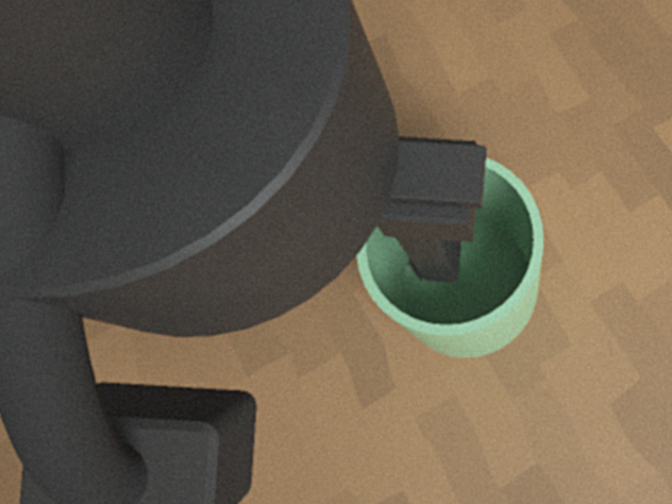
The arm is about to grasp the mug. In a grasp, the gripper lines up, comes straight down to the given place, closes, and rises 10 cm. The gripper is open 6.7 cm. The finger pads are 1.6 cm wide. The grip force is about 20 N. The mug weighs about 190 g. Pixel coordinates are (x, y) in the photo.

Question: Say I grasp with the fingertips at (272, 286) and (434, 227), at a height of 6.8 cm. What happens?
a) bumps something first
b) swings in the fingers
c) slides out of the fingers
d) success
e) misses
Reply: d
